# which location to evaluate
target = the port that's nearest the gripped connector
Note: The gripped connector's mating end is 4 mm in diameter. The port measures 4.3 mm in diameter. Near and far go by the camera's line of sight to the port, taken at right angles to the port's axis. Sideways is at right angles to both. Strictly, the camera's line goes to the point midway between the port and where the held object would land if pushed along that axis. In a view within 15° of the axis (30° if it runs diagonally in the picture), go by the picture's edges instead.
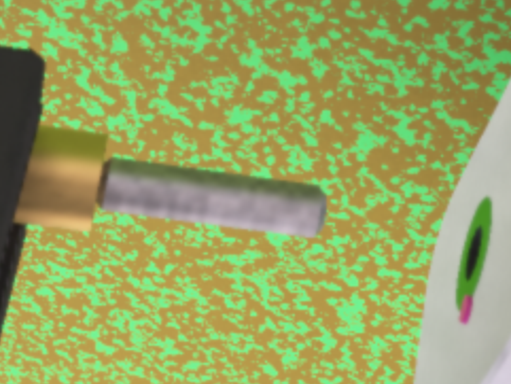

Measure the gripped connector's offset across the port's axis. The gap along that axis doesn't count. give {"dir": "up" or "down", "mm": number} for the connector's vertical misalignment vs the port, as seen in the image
{"dir": "down", "mm": 0.8}
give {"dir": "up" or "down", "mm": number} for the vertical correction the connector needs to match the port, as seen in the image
{"dir": "up", "mm": 0.8}
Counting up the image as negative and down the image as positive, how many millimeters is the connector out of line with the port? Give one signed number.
+0.8 mm
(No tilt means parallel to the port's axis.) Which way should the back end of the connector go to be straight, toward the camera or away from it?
Away from the camera, by 7°.
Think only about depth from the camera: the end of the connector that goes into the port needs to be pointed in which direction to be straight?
Toward the camera
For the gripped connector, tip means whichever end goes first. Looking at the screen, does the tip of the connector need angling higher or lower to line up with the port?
Lower
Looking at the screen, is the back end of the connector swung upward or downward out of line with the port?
downward
